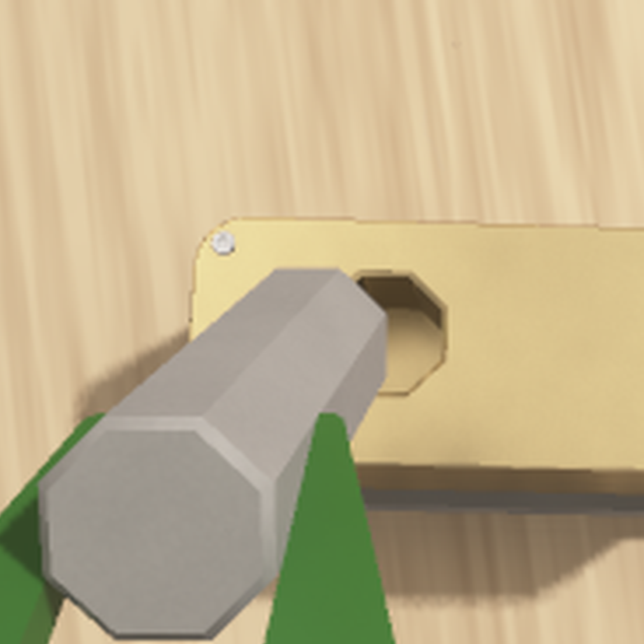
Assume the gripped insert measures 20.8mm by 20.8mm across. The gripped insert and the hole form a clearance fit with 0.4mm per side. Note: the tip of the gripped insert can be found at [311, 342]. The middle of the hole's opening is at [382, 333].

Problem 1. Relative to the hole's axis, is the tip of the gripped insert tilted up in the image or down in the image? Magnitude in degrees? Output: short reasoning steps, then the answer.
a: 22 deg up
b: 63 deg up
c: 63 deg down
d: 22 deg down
Tip at [311, 342]
50 mm back along its center line: [242, 427]
If it were straight, that would be at [252, 256]
The difference has a component of 165.0 px down in the image
At about 8.94 px/mm, that's 165.0 / 8.94 = 18.5 mm
Its upper end leans asin(18.5 / 50) = 22° that way, so its tip points up in the image
So: a
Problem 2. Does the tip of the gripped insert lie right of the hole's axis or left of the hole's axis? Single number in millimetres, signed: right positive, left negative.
-1.6
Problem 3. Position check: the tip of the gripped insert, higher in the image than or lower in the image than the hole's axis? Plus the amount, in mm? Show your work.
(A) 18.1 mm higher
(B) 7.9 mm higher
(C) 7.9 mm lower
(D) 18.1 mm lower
Tip at [311, 342], hole at [382, 333]
Gap along the axis ≈ 84.4 mm
Pushed straight in, it lands at [371, 430]
Its miss has a component of 97.7 px down in the image
Scale that way ≈ 5.41 px/mm
Offset = 97.7 / 5.41 = 18.1 mm
So: D
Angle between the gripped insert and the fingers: 21 deg
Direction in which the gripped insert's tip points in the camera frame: [-0.03, -0.19, 0.98]
